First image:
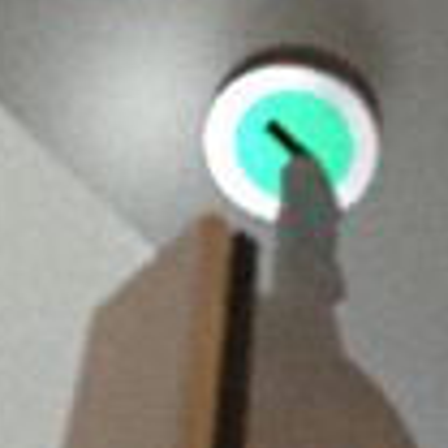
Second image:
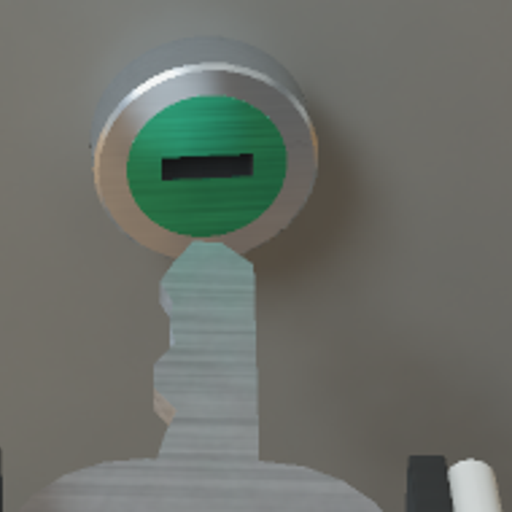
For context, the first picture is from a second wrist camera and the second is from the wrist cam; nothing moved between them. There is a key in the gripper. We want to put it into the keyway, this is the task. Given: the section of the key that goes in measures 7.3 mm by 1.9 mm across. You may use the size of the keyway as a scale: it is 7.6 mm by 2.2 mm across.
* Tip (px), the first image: (312, 166)
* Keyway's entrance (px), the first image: (292, 145)
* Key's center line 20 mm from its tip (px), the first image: (310, 298)
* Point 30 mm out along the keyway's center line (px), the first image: (255, 315)
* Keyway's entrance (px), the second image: (207, 166)
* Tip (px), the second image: (206, 252)
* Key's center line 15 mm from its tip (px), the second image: (205, 372)
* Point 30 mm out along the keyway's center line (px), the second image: (256, 404)
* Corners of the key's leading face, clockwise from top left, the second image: (192, 241), (220, 242), (220, 262), (192, 262)
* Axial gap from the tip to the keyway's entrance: 7.3 mm
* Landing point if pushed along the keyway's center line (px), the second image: (196, 201)
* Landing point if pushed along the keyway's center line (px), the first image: (318, 132)

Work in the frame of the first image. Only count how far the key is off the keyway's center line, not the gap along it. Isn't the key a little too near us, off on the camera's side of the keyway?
Yes

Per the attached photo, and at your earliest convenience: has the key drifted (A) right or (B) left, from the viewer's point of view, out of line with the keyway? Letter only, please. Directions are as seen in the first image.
A

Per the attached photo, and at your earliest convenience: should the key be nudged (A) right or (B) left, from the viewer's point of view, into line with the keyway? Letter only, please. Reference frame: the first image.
B

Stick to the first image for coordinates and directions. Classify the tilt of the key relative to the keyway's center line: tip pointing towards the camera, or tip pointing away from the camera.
Towards
